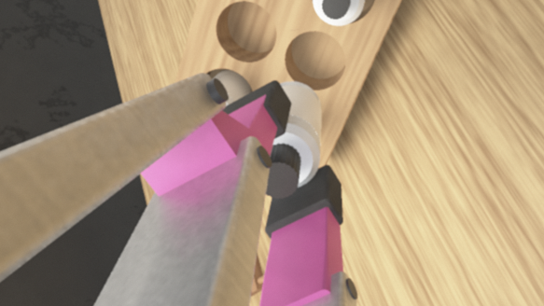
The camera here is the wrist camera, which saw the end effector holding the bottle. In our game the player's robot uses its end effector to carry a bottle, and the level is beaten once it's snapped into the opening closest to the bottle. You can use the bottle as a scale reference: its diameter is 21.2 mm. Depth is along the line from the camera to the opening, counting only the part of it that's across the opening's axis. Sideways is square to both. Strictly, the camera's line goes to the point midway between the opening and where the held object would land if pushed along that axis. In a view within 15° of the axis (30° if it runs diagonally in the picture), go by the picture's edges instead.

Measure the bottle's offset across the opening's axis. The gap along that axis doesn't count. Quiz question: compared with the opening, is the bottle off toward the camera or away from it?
Toward it
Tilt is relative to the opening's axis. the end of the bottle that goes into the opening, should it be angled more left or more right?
right
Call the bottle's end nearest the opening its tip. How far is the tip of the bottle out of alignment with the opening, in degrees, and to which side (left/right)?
5 degrees, left
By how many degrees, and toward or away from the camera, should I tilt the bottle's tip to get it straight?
5 degrees, toward the camera.
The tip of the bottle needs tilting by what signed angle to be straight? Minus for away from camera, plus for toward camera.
+5°
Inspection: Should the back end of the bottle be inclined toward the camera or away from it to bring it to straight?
The back end should be inclined 5° away from the camera.
